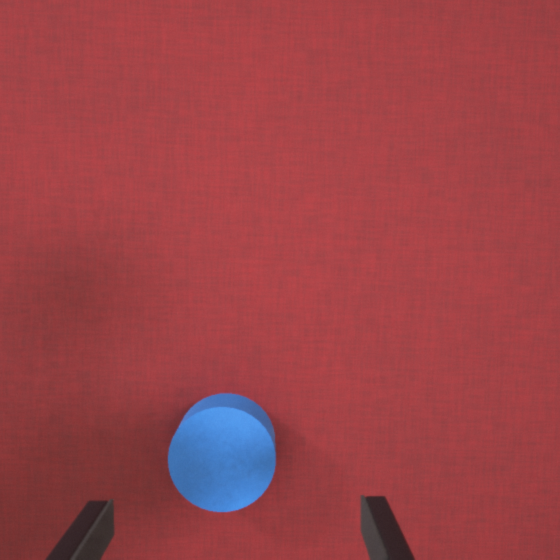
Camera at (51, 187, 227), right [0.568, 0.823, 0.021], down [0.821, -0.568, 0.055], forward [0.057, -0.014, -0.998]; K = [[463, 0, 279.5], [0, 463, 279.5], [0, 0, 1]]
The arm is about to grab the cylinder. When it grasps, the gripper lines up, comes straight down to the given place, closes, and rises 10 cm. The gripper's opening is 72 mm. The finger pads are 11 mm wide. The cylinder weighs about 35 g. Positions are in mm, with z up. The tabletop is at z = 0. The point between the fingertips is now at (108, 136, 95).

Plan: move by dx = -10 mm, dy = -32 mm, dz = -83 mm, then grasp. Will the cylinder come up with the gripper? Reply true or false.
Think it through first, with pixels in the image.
Open fingertips: (106, 437) and (259, 435)
Their height above the table: 12 mm
Way in: a finger hits the cylinder at (259, 431).
Answer: false

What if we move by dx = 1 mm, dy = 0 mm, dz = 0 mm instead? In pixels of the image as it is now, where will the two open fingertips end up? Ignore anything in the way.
(115, 518) and (361, 514)

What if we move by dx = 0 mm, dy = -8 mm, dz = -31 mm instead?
(126, 479) and (326, 476)
